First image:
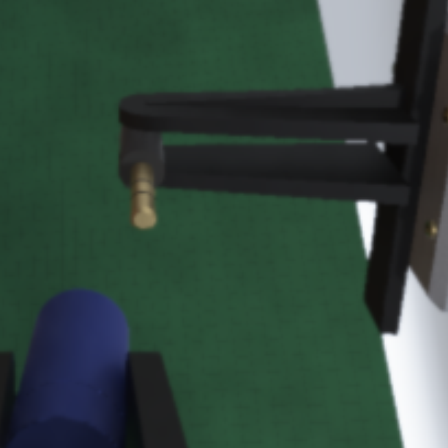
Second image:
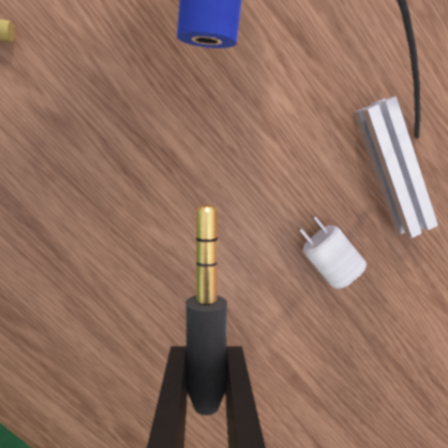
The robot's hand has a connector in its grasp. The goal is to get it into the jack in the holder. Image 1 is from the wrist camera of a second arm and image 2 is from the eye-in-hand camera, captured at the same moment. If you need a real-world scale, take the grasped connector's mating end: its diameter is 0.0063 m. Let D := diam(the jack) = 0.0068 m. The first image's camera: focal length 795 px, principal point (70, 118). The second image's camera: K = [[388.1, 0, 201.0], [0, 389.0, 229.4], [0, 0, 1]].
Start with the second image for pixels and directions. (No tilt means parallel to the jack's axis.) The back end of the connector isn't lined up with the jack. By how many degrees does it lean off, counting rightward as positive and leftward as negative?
+6°

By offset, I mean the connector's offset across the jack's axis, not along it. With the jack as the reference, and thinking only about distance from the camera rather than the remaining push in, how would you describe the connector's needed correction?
Further from the camera

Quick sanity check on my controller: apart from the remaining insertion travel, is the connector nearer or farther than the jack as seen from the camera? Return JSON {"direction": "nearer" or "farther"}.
{"direction": "nearer"}

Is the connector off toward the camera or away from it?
toward

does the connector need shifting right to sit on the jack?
no

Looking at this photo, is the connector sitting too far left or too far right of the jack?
It's sitting too far right.
